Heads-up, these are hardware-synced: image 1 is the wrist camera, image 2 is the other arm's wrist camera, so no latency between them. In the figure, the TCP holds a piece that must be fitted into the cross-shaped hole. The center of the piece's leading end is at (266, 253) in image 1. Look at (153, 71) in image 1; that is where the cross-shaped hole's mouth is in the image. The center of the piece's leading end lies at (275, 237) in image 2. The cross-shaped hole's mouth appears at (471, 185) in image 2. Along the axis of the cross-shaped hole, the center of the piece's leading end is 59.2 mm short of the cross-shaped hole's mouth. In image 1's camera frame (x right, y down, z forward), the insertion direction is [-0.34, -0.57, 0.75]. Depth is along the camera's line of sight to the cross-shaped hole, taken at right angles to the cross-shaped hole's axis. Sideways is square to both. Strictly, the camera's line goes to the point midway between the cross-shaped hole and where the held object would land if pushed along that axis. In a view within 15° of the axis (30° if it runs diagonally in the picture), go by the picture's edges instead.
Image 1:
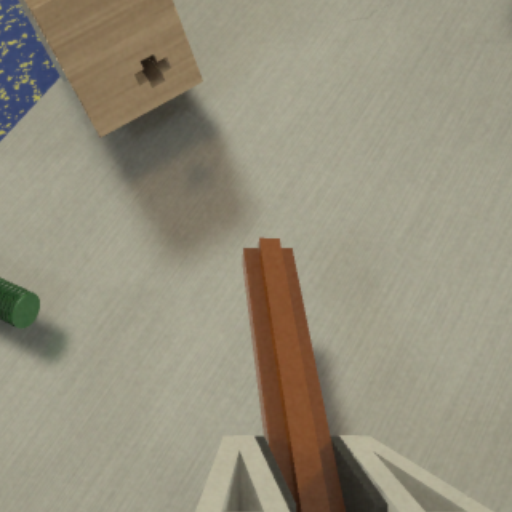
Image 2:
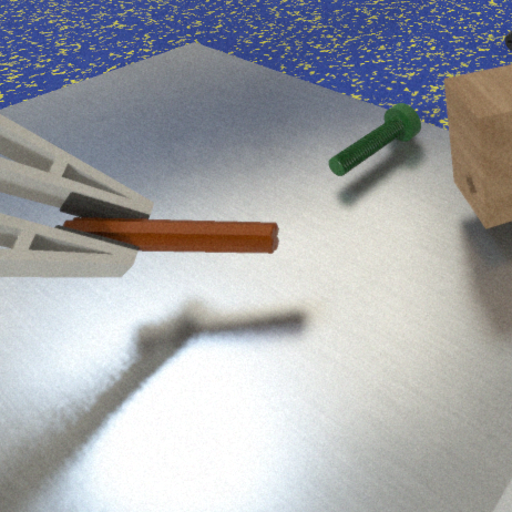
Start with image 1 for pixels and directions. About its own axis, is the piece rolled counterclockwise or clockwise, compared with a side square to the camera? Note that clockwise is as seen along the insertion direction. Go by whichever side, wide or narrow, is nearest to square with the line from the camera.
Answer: clockwise

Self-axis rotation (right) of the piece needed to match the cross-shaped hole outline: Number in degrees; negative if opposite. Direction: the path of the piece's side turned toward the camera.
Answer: -20

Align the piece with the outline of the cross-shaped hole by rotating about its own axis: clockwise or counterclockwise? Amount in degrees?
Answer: counterclockwise, 20°

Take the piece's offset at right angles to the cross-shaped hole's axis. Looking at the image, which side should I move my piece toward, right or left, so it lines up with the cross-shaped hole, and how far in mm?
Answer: Right, 3 mm

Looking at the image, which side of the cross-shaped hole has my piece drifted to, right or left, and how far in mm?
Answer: Left, 3 mm

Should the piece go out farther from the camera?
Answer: No

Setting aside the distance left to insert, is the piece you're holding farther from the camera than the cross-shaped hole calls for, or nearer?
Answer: Farther

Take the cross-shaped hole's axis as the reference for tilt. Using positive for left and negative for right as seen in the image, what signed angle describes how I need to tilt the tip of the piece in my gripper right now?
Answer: 19°
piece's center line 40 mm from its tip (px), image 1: (303, 479)
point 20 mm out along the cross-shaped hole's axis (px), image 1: (187, 118)
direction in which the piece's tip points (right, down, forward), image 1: [0.03, -0.62, 0.79]
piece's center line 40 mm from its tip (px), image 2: (124, 234)
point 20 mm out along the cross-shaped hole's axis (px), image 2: (410, 202)
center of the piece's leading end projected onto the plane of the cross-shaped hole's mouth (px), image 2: (468, 183)
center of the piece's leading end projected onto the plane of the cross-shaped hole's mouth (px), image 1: (144, 80)
